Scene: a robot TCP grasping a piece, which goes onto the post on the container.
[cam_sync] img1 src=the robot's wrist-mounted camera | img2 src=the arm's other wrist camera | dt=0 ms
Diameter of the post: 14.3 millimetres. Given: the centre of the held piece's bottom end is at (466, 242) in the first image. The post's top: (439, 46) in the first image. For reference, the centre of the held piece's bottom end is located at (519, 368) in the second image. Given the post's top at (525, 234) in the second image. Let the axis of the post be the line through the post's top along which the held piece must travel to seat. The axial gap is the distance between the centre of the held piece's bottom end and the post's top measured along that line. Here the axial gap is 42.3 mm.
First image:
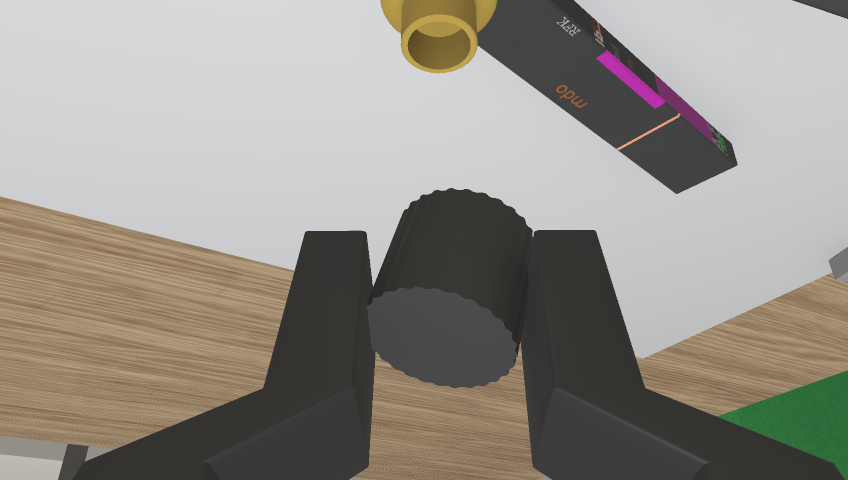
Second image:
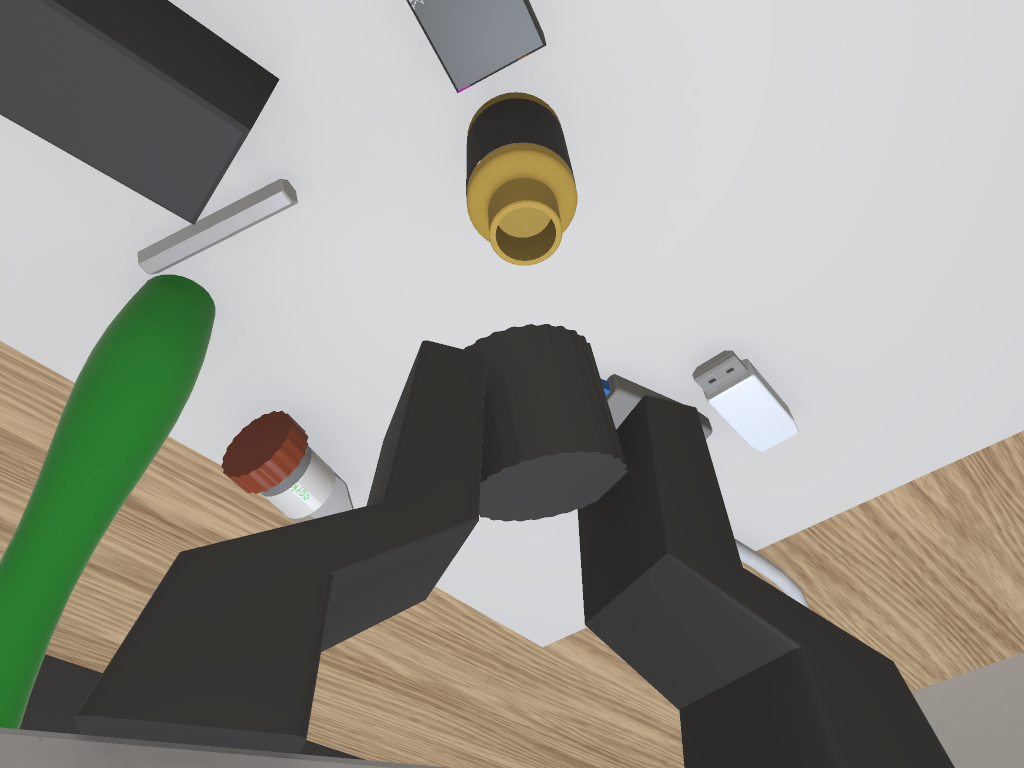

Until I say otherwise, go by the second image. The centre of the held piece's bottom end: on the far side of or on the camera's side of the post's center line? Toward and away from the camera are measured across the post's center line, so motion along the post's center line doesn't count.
Camera's side
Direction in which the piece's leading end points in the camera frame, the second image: [-0.19, -0.84, 0.51]
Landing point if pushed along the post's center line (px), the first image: (460, 50)
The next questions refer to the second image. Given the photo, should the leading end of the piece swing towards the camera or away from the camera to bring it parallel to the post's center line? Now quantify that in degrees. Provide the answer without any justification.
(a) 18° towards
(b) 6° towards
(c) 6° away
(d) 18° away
d
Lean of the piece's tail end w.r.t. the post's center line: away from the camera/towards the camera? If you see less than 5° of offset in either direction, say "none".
Away
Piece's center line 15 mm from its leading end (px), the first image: (444, 316)
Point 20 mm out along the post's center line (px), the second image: (532, 294)
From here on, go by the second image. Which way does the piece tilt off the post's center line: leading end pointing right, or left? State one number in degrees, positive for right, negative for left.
-7
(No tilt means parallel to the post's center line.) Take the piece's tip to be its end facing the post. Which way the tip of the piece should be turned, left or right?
It should be turned to the right.
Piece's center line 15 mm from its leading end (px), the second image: (541, 459)
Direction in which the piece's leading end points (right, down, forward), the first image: [0.24, -0.69, 0.68]
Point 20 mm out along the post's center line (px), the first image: (439, 128)
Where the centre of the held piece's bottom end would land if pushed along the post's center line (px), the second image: (508, 224)
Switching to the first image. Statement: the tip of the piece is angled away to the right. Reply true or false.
true
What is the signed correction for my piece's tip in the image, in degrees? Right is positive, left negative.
-13°
